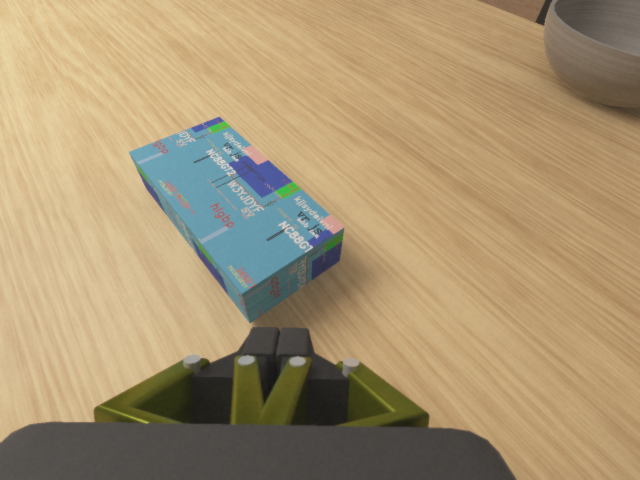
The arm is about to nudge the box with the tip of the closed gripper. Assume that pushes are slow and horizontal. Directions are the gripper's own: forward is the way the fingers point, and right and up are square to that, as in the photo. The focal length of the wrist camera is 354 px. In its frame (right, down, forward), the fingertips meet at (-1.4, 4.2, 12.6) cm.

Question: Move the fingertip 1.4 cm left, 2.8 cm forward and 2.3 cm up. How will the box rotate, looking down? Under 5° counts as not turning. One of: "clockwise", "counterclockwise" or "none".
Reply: none

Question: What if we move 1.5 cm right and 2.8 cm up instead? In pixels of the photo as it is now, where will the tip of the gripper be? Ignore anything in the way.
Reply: (325, 282)

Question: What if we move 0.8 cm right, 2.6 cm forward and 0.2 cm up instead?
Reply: (305, 320)

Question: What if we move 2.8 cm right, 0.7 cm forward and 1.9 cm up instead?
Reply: (357, 299)

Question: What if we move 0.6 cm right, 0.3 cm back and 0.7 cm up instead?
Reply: (295, 344)
